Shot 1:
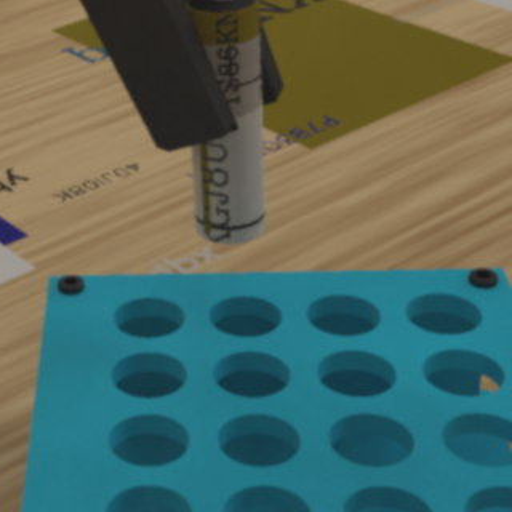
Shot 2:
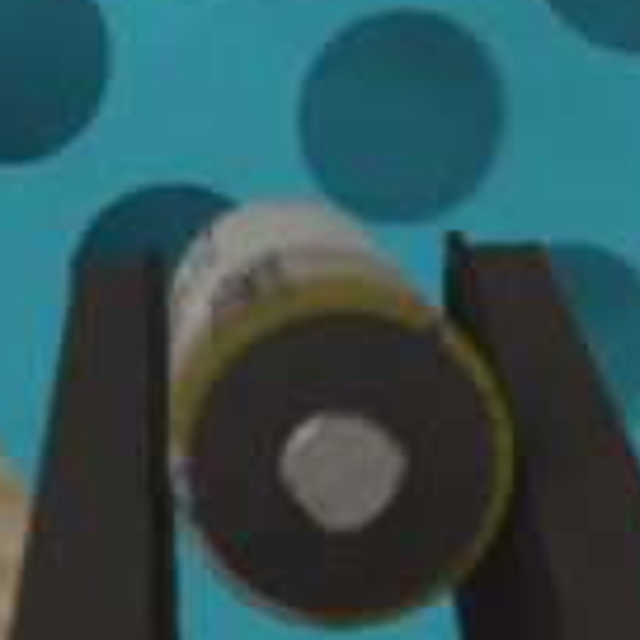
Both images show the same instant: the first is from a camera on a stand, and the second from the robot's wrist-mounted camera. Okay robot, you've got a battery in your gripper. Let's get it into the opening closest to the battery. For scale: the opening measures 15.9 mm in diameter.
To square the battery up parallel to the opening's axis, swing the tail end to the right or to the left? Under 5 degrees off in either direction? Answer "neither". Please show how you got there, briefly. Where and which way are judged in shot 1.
Tip at (230, 228)
30 mm back along its center line: (225, 95)
If it were straight, that would be at (230, 97)
The difference has a component of 4.9 px to the left
At about 5.12 px/mm, that's 4.9 / 5.12 = 1.0 mm
Its tail end leans asin(1.0 / 30) = 2° that way, so its tip points to the right
Final answer: neither
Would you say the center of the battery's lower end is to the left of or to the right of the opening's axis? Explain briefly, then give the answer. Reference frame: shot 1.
Tip at (230, 228), opening at (245, 316)
Gap along the axis ≈ 25.8 mm
Pushed straight in, it lands at (230, 330)
Its miss has a component of 14.9 px to the left
Scale that way ≈ 4.64 px/mm
Offset = 14.9 / 4.64 = 3.2 mm
Final answer: Left
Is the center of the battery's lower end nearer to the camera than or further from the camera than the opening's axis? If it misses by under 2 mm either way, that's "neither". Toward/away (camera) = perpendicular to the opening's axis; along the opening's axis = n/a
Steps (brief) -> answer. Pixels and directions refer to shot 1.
Tip at (230, 228), opening at (245, 316)
Gap along the axis ≈ 25.8 mm
Pushed straight in, it lands at (230, 330)
Its miss has a component of 14.8 px nearer to the camera
Scale that way ≈ 2.6 px/mm
Offset = 14.8 / 2.6 = 5.7 mm
Final answer: Nearer
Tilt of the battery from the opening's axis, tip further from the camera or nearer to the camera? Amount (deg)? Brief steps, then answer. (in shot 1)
If it were straight, the battery would be seen about 59° from end-on
It's seen about 61° from end-on
Its tail end leans 61 - 59 = 2° further from the camera, so its tip points nearer to the camera
Final answer: 2 degrees nearer
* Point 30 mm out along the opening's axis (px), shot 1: (245, 197)
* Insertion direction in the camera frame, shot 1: [0.09, 0.88, 0.48]
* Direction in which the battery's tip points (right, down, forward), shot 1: [0.11, 0.89, 0.44]
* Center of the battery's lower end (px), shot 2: (281, 312)
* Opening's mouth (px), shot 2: (173, 289)
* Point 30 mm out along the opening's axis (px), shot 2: (179, 324)
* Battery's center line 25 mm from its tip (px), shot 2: (305, 372)
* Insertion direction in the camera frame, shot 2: [0.01, -0.19, 0.98]
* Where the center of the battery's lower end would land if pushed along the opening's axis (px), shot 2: (260, 283)
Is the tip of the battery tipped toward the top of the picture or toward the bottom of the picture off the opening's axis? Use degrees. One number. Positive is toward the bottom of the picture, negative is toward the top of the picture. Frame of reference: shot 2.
-3
